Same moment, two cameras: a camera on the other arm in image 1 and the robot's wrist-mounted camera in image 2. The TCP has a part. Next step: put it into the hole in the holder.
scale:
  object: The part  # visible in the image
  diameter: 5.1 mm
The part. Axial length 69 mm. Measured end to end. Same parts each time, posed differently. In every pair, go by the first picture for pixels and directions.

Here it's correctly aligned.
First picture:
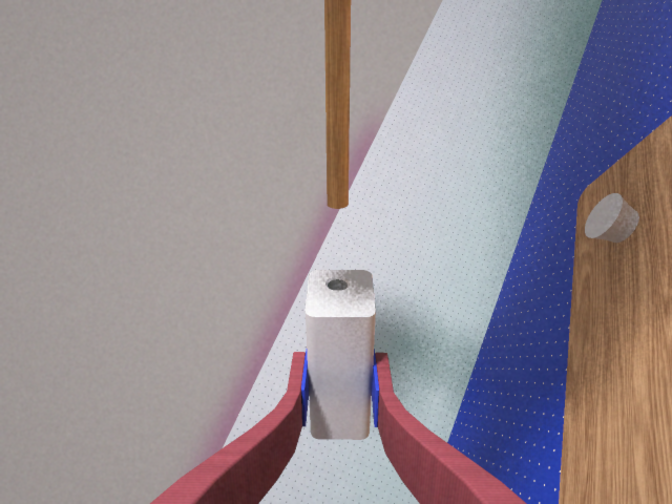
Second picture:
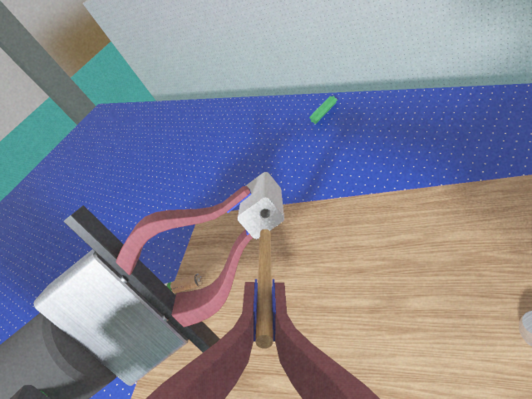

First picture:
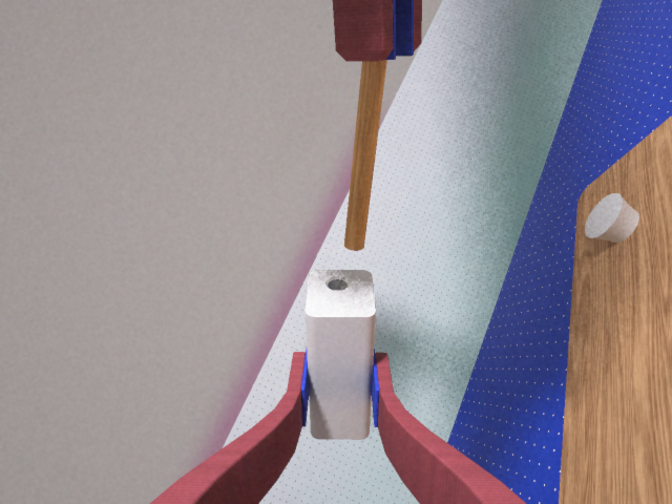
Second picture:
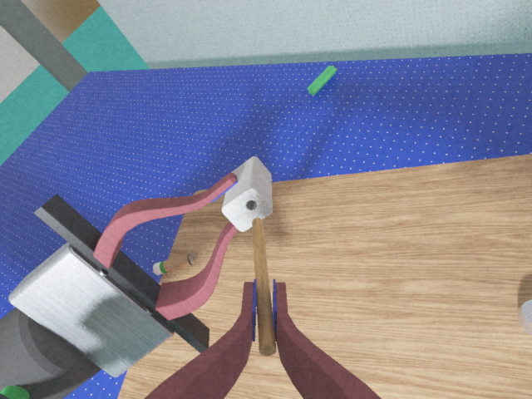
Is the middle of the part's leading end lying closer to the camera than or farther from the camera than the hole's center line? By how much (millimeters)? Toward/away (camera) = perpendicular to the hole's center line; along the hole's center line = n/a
0.7 mm farther

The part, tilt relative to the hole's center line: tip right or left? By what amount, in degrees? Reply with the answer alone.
5 degrees left
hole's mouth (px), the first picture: (337, 283)
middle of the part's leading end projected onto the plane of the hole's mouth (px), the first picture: (353, 282)
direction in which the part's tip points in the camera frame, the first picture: [-0.08, 0.87, 0.48]
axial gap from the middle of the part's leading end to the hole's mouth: 11.0 mm

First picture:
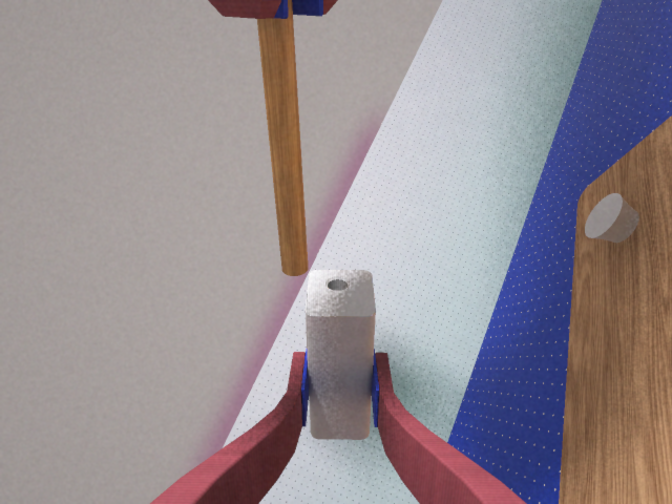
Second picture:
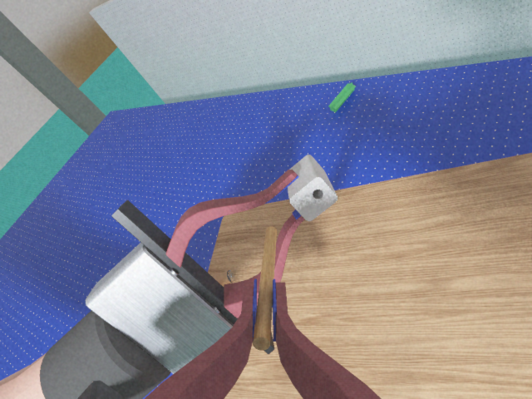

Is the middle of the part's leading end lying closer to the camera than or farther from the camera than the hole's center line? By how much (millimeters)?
24.3 mm closer

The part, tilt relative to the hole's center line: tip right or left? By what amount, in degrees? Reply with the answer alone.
1 degree right
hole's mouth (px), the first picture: (337, 283)
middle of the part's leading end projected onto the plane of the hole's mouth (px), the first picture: (299, 348)
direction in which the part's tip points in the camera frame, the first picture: [0.02, 0.84, 0.55]
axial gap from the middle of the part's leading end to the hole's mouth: 20.5 mm

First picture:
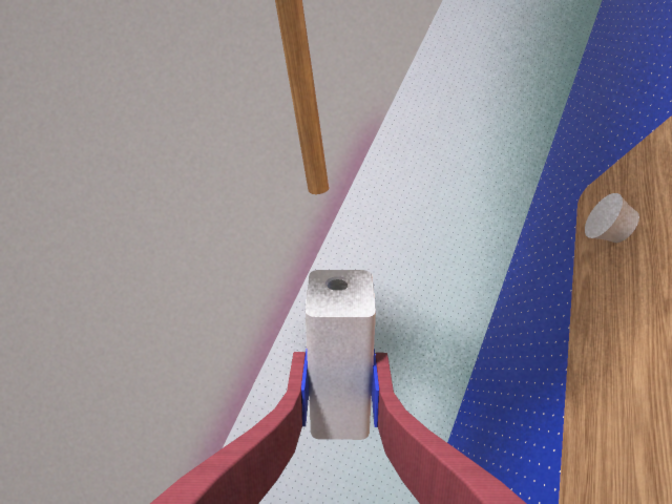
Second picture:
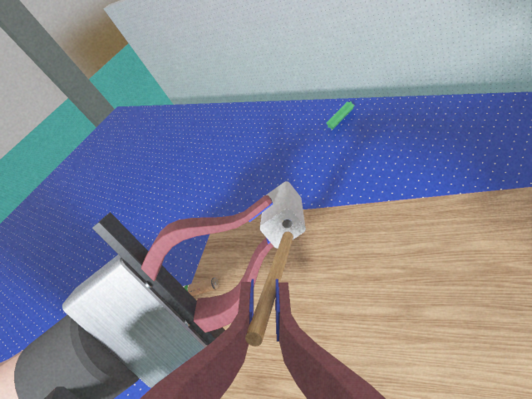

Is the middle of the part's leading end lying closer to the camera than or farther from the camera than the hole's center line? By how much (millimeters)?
3.5 mm farther

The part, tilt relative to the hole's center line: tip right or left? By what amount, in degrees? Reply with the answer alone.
7 degrees right
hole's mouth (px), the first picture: (337, 283)
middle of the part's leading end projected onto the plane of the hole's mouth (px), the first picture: (320, 276)
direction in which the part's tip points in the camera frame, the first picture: [0.12, 0.80, 0.59]
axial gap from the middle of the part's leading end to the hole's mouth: 25.2 mm

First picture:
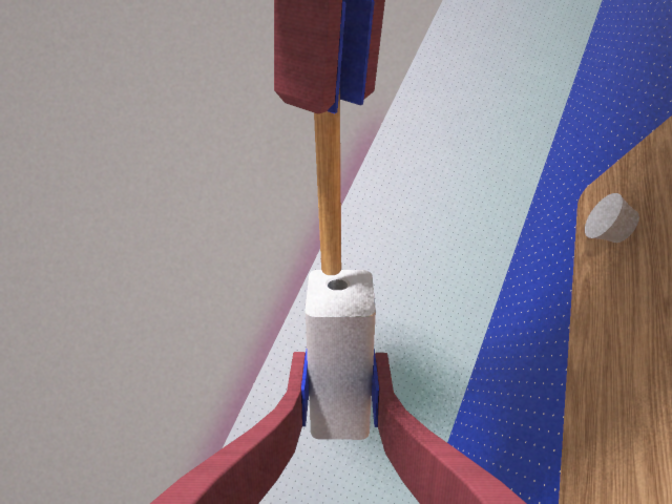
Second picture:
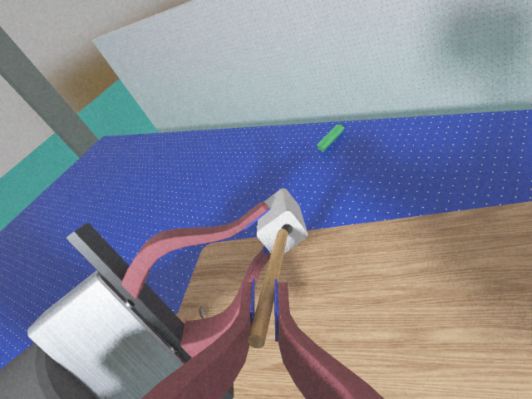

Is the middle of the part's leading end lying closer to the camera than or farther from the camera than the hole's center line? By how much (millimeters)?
1.9 mm closer

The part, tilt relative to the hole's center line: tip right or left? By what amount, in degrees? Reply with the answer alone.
1 degree right
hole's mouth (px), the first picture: (337, 283)
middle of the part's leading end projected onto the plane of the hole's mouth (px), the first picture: (331, 287)
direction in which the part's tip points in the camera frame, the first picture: [0.02, 0.76, 0.65]
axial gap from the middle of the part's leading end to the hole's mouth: 5.8 mm
